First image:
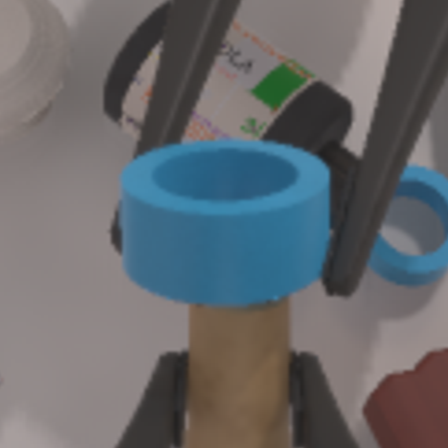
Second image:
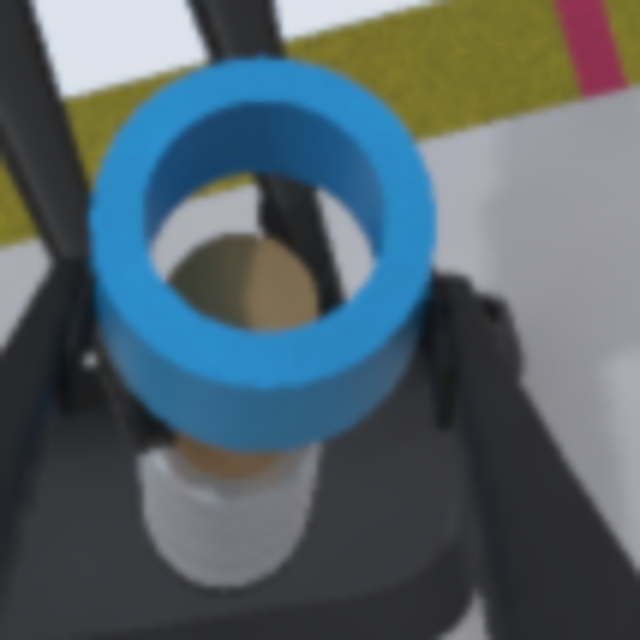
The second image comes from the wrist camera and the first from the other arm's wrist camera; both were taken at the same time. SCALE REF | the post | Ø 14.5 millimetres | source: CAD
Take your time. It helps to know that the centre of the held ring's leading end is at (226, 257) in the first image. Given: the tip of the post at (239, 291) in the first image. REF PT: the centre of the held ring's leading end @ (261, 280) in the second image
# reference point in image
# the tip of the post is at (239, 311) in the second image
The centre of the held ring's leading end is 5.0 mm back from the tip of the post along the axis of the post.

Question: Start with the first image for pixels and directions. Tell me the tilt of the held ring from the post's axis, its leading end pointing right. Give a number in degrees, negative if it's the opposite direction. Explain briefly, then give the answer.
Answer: Leading end at (226, 257)
10 mm back along its center line: (225, 189)
If it were straight, that would be at (226, 187)
The difference has a component of 1.0 px left
At about 7.08 px/mm, that's 1.0 / 7.08 = 0.1 mm
Its rear end leans asin(0.1 / 10) = 1° that way, so its leading end points right
Final answer: 1
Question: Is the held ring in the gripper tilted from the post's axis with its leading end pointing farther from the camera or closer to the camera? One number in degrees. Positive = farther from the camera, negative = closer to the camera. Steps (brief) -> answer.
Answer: Leading end at (226, 257)
10 mm back along its center line: (225, 189)
If it were straight, that would be at (226, 187)
The difference has a component of 1.6 px closer to the camera
At about 2.08 px/mm, that's 1.6 / 2.08 = 0.8 mm
Its rear end leans asin(0.8 / 10) = 5° that way, so its leading end points farther from the camera
Final answer: 5
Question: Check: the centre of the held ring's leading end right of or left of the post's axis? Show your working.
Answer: Leading end at (226, 257), post at (239, 291)
Gap along the axis ≈ 5.0 mm
Pushed straight on, it lands at (225, 291)
Its miss has a component of 14.1 px left
Scale that way ≈ 7.03 px/mm
Offset = 14.1 / 7.03 = 2.0 mm
Final answer: left
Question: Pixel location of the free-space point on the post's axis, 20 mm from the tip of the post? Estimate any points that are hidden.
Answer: (241, 152)
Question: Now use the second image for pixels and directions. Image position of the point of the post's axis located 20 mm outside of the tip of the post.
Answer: (245, 216)
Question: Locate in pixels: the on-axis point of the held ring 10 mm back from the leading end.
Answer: (263, 224)
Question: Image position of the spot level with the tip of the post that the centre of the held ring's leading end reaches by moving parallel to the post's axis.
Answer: (259, 302)
